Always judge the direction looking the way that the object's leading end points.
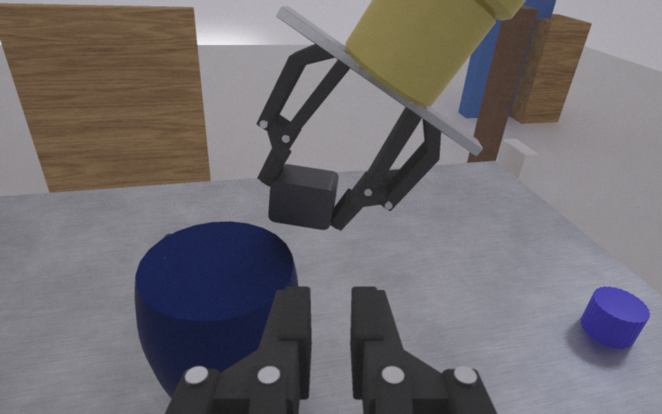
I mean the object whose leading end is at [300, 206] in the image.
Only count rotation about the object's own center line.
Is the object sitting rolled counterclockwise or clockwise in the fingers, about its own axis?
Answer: clockwise
